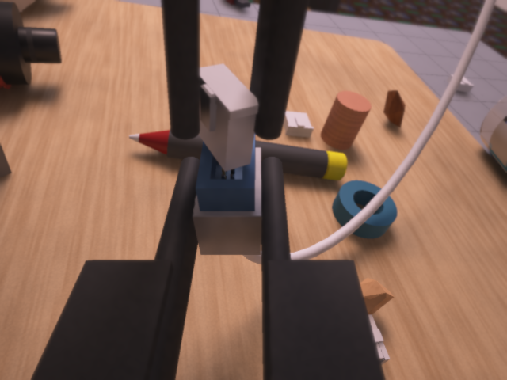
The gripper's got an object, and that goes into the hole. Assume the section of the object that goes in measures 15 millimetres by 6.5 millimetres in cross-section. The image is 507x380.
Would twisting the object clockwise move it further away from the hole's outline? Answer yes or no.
No
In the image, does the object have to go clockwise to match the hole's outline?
Yes.
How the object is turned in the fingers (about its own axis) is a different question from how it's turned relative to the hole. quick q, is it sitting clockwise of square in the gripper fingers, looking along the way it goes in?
no
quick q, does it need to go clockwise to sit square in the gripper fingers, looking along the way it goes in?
yes
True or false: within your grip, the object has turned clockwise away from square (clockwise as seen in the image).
False
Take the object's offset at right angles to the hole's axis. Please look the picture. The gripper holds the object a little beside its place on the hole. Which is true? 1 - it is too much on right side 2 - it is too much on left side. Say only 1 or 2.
2
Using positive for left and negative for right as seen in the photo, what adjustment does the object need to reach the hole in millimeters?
-1.1 mm
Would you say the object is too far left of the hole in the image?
Yes
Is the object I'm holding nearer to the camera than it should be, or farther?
It's farther than it should be.
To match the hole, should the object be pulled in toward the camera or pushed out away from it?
Pulled in
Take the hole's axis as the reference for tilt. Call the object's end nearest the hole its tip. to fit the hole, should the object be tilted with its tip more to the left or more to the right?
right
